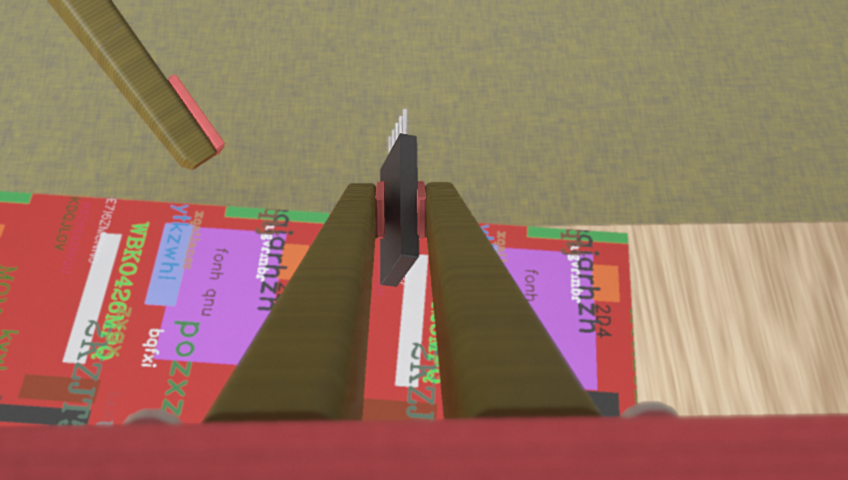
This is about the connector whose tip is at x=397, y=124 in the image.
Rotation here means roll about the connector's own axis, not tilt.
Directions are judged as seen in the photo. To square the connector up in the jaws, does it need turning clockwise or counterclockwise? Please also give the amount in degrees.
counterclockwise, 17.6°
